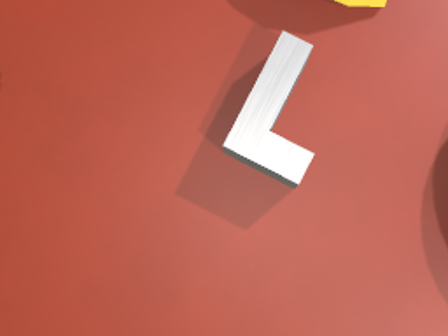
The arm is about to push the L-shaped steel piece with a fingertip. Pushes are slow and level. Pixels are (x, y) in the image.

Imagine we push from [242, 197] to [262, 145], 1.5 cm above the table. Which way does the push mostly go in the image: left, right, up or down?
up

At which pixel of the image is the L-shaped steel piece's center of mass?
[271, 117]

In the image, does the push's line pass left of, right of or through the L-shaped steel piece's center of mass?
Through it

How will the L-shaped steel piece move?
It slides along with almost no turn.
